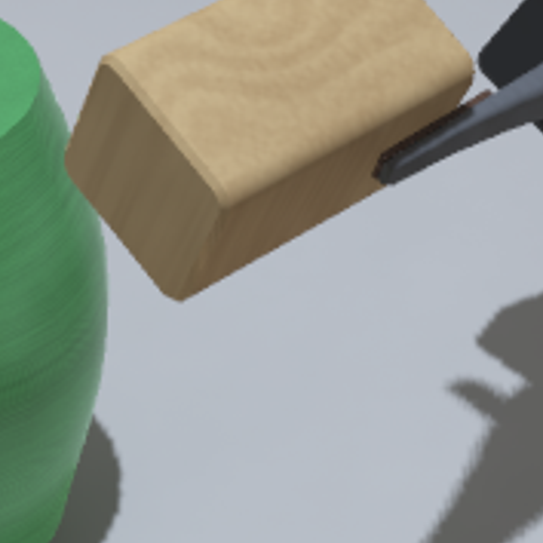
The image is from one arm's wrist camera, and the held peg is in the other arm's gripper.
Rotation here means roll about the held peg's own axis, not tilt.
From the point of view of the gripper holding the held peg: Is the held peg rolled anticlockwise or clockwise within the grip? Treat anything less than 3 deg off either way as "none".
anticlockwise
